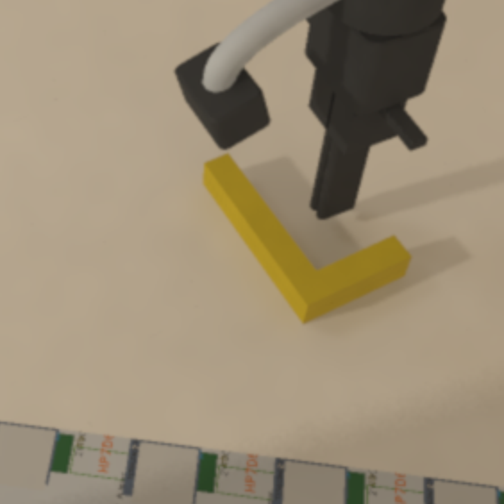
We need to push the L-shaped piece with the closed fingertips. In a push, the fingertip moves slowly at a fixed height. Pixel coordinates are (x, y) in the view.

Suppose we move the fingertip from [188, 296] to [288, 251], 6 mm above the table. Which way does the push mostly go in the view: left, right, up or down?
right

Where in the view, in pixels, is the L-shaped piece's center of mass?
[294, 246]

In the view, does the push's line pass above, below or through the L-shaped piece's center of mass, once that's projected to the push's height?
Through it

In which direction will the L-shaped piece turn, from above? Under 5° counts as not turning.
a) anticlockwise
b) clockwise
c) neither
c
